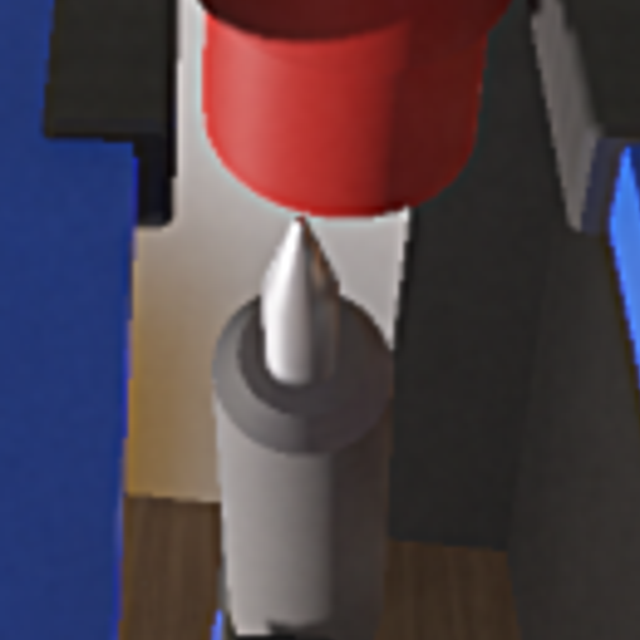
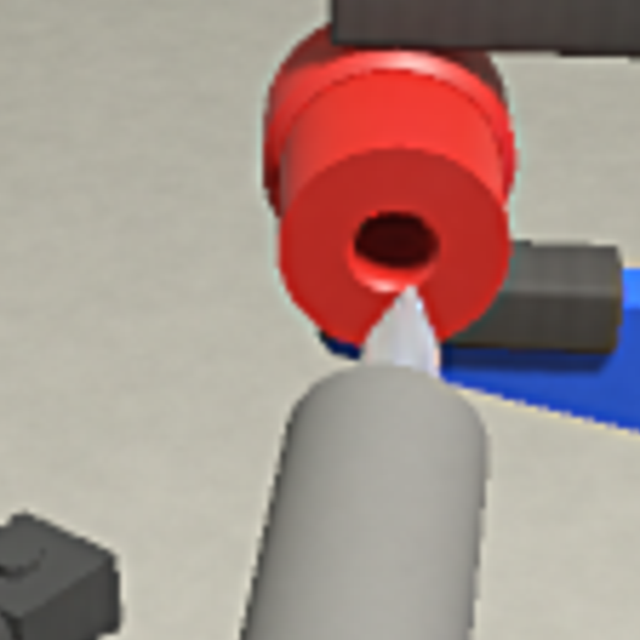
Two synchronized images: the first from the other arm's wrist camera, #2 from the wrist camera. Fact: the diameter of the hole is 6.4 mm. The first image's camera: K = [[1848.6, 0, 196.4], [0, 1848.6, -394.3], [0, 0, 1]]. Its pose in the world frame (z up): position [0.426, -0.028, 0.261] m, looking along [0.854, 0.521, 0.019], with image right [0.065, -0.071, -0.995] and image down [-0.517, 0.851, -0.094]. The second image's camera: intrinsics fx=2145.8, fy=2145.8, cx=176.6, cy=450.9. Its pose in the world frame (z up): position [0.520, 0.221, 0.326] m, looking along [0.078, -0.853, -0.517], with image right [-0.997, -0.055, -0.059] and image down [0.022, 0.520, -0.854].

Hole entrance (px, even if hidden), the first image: (339, 110)
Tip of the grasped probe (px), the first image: (300, 220)
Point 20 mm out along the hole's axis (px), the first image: (327, 304)
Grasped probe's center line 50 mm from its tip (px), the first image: (305, 554)
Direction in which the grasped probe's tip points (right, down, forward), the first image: [-0.04, -0.79, -0.62]
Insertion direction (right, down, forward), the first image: [0.00, -0.86, -0.52]
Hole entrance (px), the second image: (393, 251)
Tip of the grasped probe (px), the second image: (410, 290)
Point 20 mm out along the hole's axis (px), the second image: (402, 390)
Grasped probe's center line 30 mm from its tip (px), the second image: (370, 545)
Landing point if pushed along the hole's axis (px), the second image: (406, 225)
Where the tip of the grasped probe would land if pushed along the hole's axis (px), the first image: (305, 119)
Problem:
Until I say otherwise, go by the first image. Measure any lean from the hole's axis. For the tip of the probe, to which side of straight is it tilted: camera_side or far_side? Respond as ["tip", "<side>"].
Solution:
["tip", "camera_side"]
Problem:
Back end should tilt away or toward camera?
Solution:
toward
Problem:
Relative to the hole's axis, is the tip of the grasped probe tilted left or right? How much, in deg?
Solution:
Left, 2.0°
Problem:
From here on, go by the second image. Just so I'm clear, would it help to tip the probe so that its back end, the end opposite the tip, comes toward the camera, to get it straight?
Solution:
Yes
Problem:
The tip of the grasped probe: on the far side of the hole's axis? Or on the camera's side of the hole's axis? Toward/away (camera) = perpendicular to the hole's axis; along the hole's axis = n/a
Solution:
Camera's side
